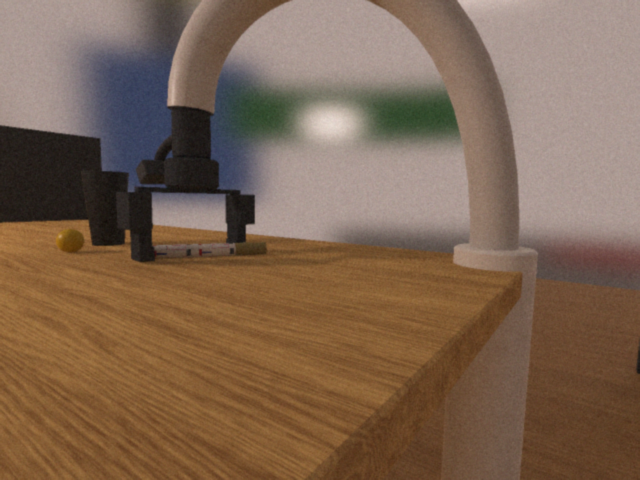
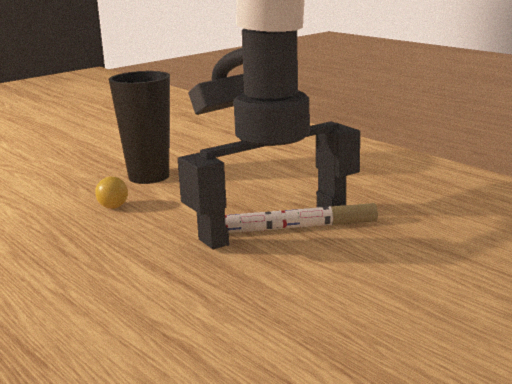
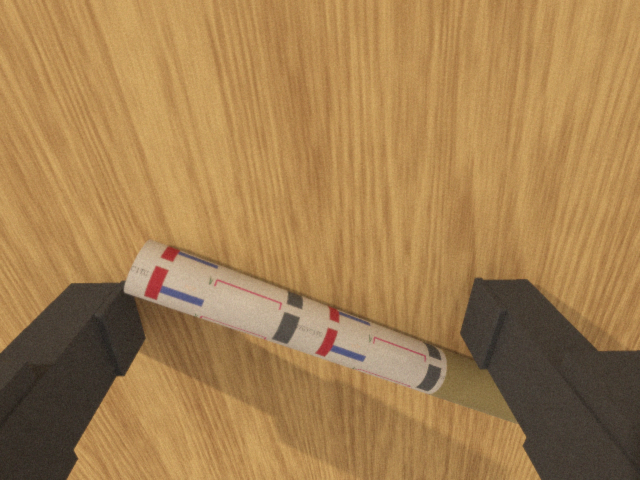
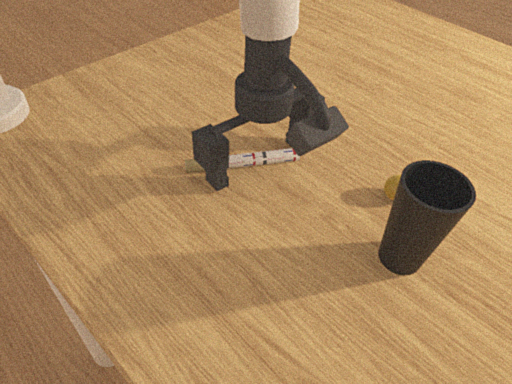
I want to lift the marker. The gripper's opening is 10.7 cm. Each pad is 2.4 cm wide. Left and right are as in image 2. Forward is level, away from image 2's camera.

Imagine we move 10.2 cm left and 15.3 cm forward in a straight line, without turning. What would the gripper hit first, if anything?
The cup
